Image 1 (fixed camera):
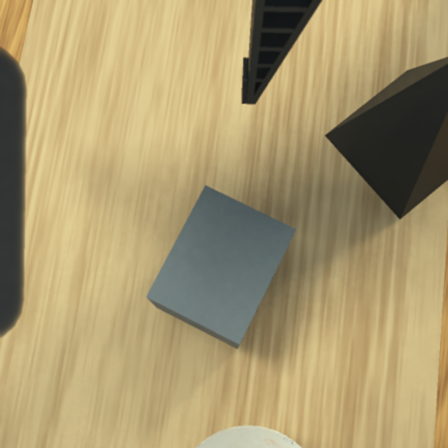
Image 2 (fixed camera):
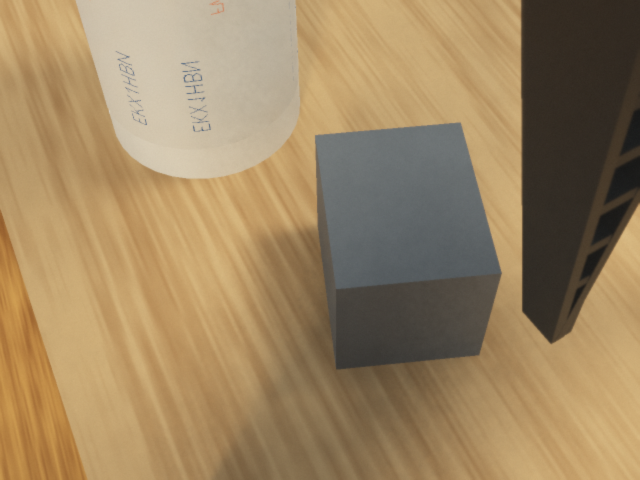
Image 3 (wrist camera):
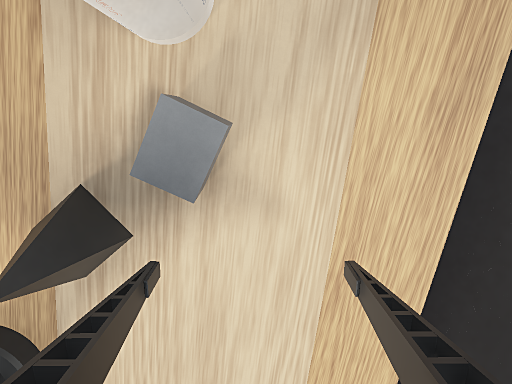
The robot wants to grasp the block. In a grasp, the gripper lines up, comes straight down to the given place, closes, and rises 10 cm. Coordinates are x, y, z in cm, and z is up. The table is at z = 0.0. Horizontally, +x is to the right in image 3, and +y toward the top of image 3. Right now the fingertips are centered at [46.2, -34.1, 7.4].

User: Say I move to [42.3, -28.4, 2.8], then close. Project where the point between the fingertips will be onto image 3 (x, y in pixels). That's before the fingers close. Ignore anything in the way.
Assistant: [192, 153]

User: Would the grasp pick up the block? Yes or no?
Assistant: Yes
